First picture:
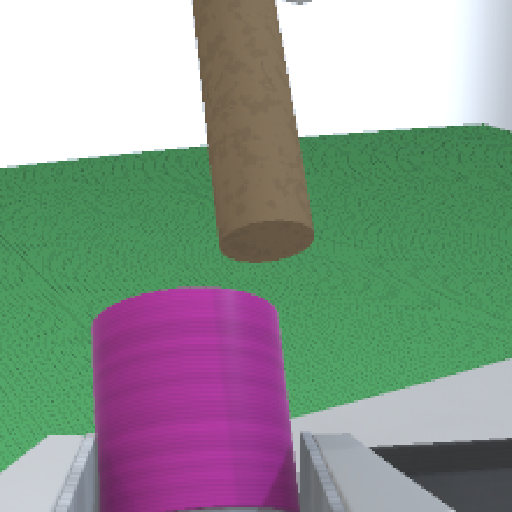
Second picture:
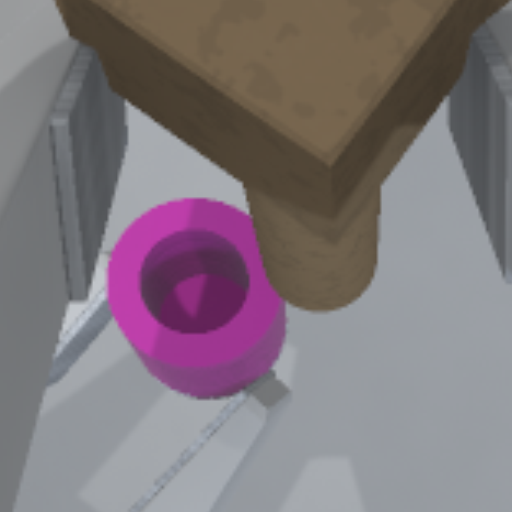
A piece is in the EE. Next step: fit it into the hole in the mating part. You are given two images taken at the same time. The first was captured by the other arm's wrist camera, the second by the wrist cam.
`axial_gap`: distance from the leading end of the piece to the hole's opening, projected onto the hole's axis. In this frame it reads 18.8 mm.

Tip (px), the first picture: (267, 242)
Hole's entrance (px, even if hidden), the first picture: (185, 325)
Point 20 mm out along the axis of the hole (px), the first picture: (176, 205)
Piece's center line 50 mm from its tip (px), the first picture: (234, 10)
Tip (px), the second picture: (320, 257)
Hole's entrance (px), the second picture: (193, 281)
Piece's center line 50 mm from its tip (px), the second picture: (308, 133)
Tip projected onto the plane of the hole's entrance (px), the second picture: (319, 289)
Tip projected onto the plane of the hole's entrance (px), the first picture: (279, 348)

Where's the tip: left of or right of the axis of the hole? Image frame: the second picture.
Right

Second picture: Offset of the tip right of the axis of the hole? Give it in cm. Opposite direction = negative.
1.9

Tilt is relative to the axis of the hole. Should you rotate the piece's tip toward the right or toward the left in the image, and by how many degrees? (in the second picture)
Toward the left, 2°

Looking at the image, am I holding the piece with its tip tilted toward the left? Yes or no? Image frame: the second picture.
No

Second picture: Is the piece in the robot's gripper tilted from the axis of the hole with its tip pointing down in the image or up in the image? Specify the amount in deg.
0°

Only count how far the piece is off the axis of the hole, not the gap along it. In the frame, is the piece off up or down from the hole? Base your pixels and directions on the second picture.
down

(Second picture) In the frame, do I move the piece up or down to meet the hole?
up

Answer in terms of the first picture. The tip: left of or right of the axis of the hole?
Right

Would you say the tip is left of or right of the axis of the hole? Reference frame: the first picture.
Right

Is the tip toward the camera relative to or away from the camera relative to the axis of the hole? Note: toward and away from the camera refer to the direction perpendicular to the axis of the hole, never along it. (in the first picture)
Away
